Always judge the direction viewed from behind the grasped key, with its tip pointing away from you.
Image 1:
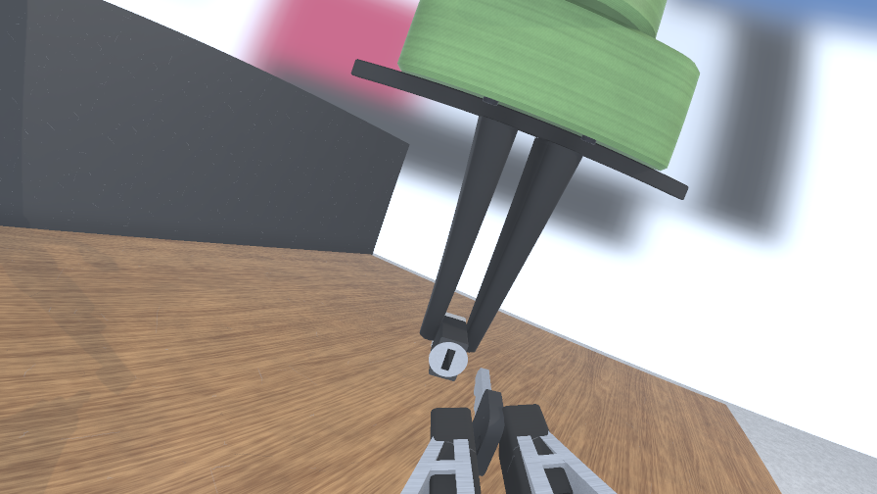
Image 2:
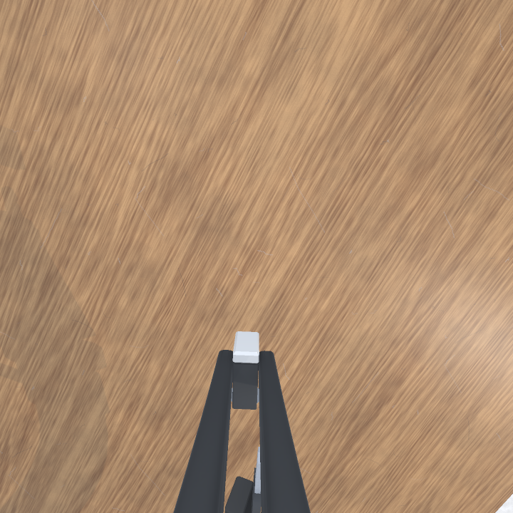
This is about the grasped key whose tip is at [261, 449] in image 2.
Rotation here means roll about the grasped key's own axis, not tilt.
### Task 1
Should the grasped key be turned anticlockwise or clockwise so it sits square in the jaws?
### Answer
anticlockwise
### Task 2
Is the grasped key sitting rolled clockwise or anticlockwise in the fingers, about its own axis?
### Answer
clockwise
